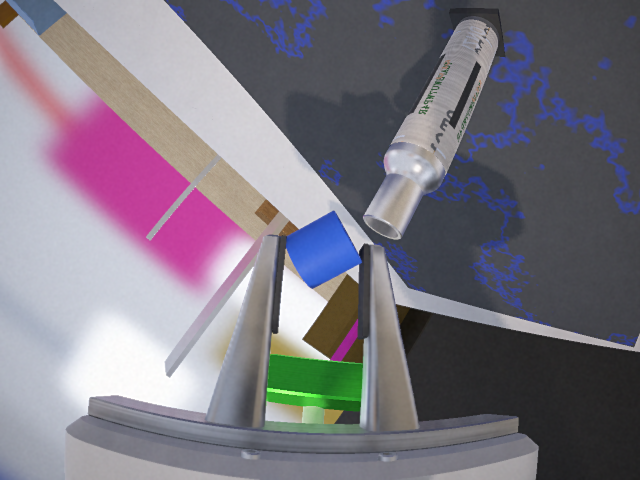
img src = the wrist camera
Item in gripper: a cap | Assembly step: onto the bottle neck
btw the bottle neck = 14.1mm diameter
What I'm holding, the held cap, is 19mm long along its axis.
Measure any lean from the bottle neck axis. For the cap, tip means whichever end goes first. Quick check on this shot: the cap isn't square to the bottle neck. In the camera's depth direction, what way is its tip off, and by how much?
Toward the camera, 14°
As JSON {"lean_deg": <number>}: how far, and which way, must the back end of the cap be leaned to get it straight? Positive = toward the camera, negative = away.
{"lean_deg": 14}
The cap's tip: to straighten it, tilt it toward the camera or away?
Away, by 14°.
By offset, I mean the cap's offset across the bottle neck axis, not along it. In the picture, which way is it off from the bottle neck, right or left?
left
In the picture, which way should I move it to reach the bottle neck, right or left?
right
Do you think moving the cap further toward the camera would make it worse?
No
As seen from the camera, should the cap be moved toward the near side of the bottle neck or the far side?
near
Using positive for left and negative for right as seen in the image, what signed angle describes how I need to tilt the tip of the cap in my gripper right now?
32°
